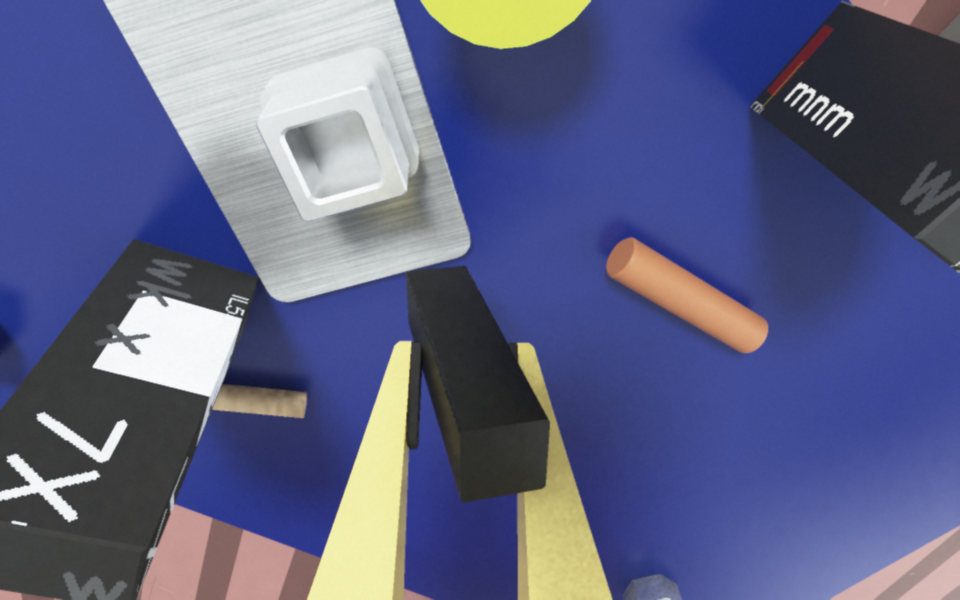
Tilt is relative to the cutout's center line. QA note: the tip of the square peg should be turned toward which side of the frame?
Right

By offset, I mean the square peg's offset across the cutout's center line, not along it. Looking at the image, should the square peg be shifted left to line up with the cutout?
Yes

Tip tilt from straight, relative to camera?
9° away from the camera.

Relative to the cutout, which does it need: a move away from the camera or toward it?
toward

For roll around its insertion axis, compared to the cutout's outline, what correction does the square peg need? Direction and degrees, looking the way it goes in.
Counterclockwise 17°
